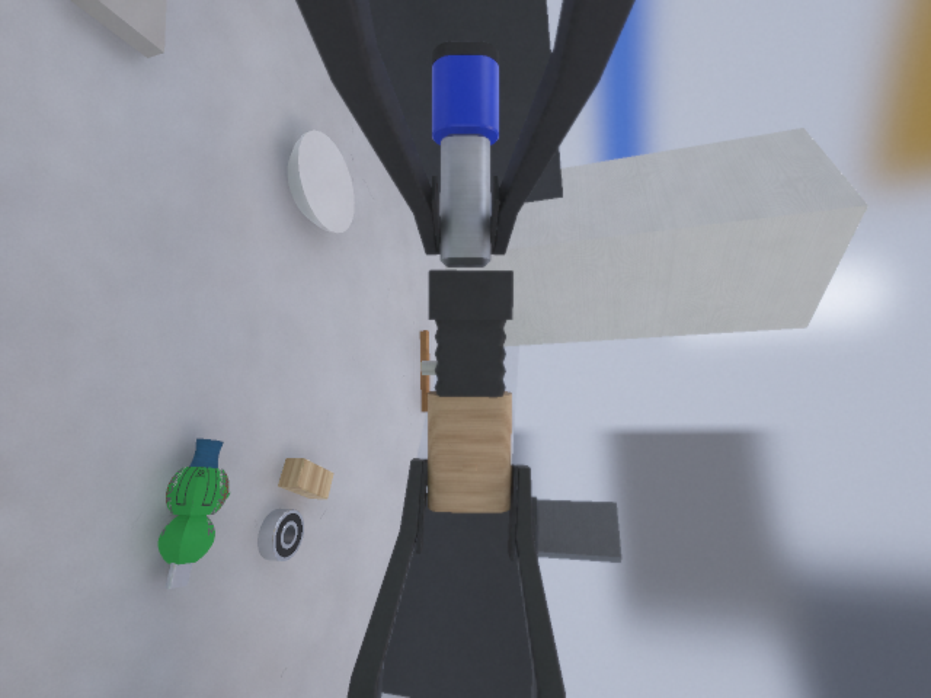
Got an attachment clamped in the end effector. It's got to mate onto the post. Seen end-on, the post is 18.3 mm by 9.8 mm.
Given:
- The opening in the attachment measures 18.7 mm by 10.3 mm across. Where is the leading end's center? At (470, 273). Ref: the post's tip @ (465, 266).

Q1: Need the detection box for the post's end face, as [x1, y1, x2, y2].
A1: [446, 264, 484, 267]
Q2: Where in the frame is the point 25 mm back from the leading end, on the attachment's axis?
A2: (470, 342)
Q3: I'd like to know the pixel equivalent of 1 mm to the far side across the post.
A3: 0.6
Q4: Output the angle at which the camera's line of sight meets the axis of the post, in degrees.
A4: 77
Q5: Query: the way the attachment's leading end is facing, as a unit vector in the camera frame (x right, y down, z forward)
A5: [0.01, -1.00, -0.07]
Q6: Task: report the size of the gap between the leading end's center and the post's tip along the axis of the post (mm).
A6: 2.5
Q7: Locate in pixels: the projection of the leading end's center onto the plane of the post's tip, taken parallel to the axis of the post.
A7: (470, 266)
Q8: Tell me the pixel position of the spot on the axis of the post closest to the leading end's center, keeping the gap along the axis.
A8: (465, 273)
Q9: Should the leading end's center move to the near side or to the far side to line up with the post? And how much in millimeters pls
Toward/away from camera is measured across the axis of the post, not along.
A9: Unclear from this view: probably between 4.0 mm to the near side and 7.0 mm to the far side. A closer look or another angle would help.
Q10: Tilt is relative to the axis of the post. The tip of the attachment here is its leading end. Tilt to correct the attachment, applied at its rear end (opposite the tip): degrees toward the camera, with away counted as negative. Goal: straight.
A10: 6°
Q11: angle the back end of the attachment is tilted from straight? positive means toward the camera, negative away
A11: -6°
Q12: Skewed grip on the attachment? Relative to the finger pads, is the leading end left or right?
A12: left
